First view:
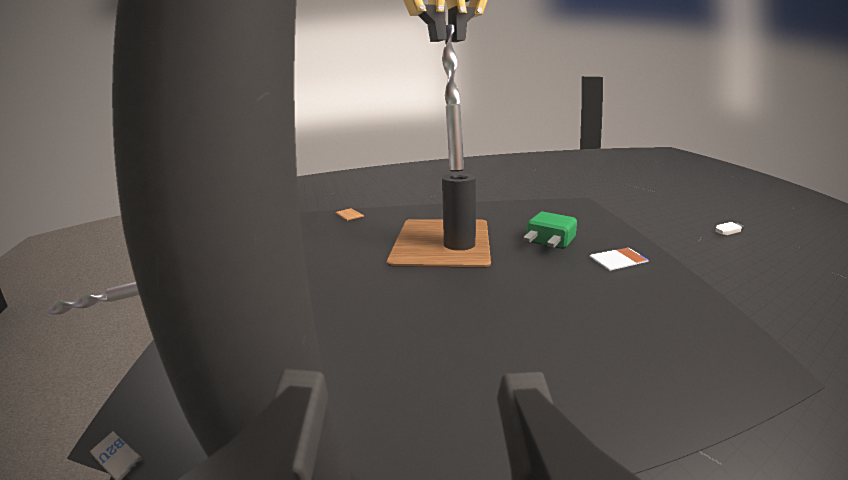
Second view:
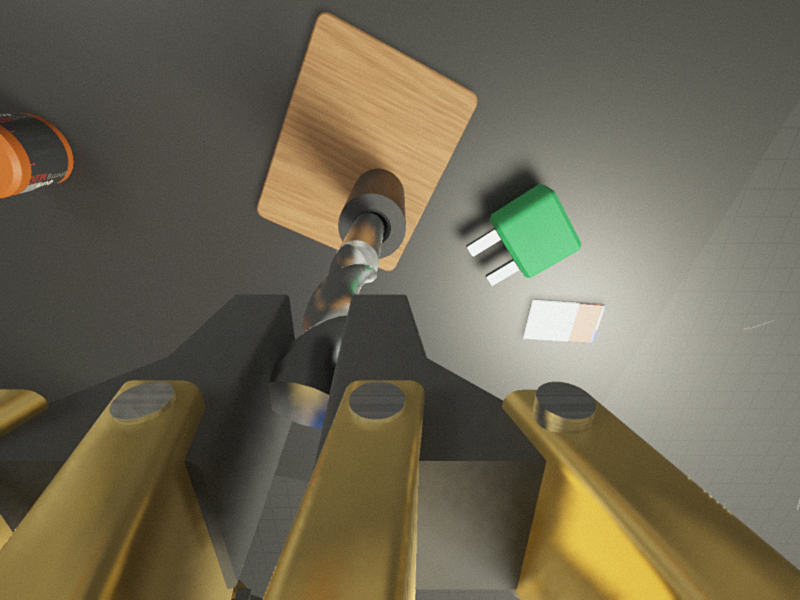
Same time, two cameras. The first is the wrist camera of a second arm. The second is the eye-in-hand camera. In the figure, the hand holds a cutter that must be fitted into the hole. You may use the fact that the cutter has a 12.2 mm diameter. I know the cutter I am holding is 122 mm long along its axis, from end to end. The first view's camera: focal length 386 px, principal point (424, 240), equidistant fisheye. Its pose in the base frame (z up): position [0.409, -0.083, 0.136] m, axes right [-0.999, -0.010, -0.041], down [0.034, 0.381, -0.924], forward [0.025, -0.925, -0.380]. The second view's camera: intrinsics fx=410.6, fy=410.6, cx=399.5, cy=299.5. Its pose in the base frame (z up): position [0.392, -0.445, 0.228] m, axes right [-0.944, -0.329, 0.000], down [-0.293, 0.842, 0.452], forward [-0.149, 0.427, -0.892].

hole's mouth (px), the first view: (458, 177)
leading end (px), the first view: (456, 170)
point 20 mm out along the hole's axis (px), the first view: (458, 153)
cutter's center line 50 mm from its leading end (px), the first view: (453, 110)
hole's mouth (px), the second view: (372, 227)
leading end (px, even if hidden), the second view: (368, 227)
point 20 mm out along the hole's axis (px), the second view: (368, 243)
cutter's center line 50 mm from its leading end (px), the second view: (357, 258)
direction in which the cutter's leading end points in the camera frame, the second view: [-0.01, -0.34, 0.94]
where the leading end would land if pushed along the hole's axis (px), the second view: (369, 224)
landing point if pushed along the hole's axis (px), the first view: (457, 177)
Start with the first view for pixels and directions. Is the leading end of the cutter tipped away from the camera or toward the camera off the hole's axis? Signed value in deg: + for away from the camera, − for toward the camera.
-7
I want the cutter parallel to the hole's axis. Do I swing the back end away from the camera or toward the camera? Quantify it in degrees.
toward, 7°
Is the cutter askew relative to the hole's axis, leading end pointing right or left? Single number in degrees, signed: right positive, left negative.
+2
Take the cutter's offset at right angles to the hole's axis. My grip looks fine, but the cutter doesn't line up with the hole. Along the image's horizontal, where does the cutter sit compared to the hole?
To the left of it.
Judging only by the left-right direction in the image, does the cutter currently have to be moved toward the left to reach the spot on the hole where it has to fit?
No
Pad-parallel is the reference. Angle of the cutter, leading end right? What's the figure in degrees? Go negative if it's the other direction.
-1
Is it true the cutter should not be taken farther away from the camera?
Yes
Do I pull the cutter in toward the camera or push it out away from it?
Pull it in toward the camera, 1.1 mm.
